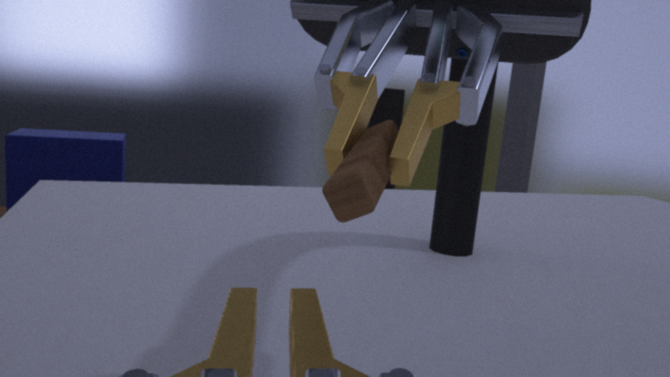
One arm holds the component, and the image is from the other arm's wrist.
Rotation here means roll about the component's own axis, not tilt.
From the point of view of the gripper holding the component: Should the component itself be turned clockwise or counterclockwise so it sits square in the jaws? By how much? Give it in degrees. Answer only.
Counterclockwise, 29 degrees
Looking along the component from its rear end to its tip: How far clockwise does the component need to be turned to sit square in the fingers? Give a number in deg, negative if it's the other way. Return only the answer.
-29
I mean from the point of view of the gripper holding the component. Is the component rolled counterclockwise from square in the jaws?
No
